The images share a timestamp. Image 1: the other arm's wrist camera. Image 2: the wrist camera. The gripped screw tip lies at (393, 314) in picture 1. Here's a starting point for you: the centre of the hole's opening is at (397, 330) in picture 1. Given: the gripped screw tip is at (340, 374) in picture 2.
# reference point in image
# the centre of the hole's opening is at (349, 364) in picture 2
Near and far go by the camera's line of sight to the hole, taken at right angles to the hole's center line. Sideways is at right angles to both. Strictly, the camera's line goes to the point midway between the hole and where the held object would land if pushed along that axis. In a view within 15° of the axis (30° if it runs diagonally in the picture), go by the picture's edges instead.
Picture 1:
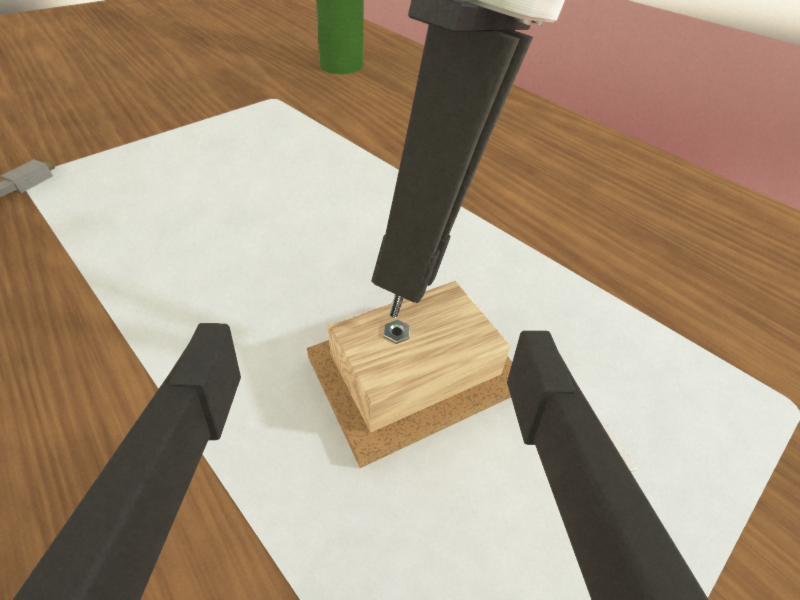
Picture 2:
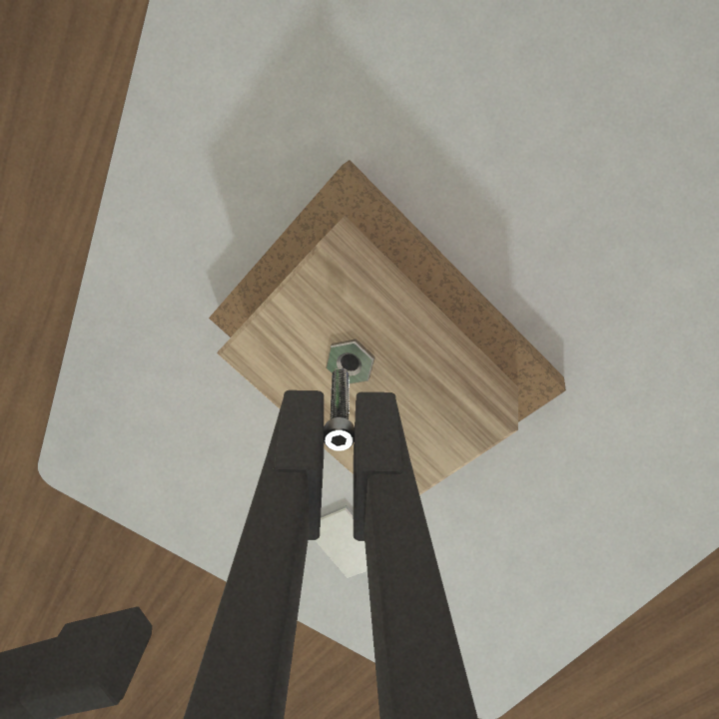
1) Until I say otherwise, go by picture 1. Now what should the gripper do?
Tilt the gripped screw's back end 12.7° left and 10.2° closer to the camera, pivoting on its tip. Move the gripped screw 2.3 mm right and 1.0 mm closer to the camera. Then guide it straight in.
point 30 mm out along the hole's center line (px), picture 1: (398, 289)
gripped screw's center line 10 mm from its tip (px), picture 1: (398, 299)
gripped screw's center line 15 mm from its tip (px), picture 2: (339, 409)
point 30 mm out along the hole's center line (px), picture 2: (320, 418)
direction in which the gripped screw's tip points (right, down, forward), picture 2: [-0.01, -0.60, 0.80]
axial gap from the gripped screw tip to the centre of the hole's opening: 10.7 mm
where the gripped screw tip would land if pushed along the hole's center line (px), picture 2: (349, 356)
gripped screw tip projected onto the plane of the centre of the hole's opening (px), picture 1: (392, 328)
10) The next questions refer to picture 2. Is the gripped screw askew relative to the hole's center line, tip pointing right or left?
left
